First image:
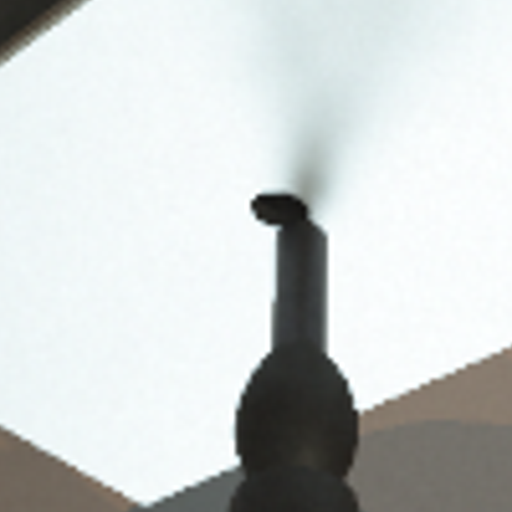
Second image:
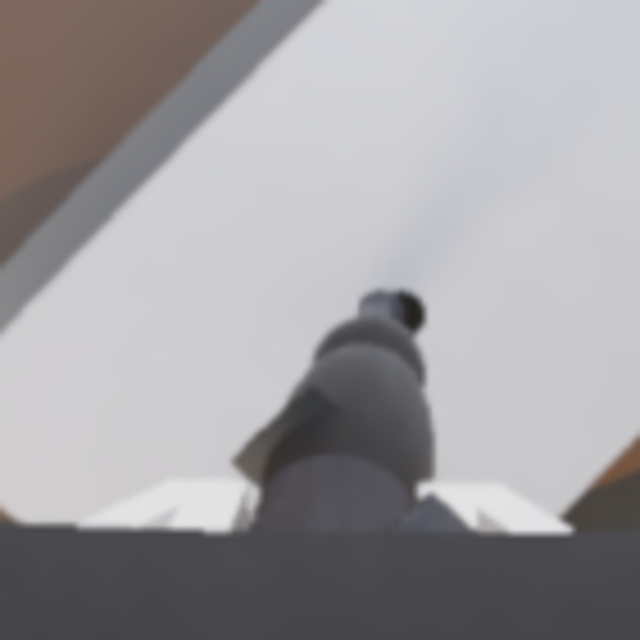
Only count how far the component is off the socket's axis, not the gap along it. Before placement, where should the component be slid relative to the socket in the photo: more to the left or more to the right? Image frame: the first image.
It should be slid more to the left.

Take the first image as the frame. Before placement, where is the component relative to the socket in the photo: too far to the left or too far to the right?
It's too far to the right.

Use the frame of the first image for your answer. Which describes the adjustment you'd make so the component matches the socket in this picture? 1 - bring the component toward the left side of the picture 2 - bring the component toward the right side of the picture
1

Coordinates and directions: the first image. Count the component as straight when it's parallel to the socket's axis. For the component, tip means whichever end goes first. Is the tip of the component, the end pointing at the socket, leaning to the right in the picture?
No

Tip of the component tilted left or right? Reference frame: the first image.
Left

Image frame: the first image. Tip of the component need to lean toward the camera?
Yes
